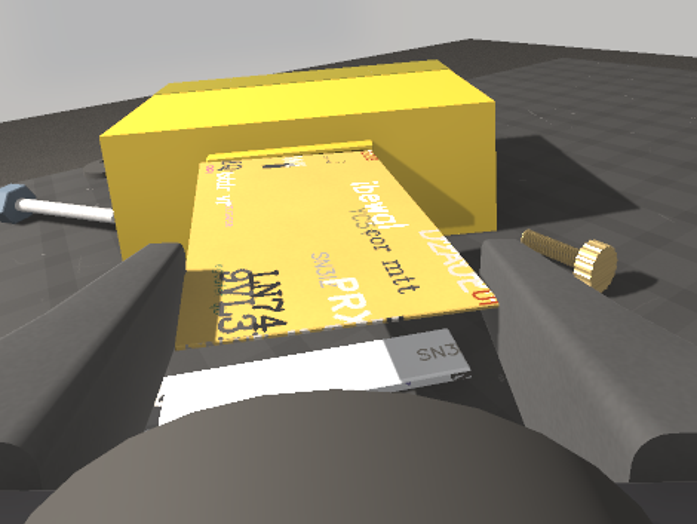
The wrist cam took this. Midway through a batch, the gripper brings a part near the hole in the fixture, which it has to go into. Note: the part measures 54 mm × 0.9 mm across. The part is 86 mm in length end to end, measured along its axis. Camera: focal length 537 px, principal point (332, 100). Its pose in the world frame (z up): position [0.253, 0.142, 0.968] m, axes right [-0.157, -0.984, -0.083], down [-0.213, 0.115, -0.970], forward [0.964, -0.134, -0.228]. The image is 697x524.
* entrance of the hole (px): (290, 157)
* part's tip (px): (287, 157)
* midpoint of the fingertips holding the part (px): (333, 274)
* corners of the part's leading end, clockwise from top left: (204, 162), (366, 150), (366, 153), (204, 165)
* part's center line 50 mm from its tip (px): (312, 227)
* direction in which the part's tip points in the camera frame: [-0.19, -0.21, 0.96]
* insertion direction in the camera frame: [-0.03, -0.23, 0.97]
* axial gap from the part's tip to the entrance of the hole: 14 mm
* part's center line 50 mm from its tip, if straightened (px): (277, 231)
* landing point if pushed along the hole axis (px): (289, 144)

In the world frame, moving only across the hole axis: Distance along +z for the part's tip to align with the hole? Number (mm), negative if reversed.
-5

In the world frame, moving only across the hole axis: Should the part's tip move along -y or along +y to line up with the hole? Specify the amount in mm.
0 mm

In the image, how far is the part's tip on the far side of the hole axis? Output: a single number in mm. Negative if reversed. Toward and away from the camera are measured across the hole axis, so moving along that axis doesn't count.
-5

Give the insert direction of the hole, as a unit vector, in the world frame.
[0.99, -0.12, 0.00]

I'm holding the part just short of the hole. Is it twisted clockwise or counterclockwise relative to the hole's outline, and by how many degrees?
Clockwise, 4.2 degrees.

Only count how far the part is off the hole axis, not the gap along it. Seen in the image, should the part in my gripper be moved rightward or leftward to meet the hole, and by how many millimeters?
Rightward, 1 mm

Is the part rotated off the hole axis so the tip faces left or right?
left

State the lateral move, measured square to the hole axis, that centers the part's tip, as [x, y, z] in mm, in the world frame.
[0.0, 0.3, -4.8]

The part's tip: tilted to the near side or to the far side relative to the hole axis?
far side

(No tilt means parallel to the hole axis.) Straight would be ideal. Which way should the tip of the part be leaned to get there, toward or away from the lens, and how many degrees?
Toward the lens, 1.8°

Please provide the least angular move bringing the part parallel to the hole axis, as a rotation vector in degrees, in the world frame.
[0, 0, -9]
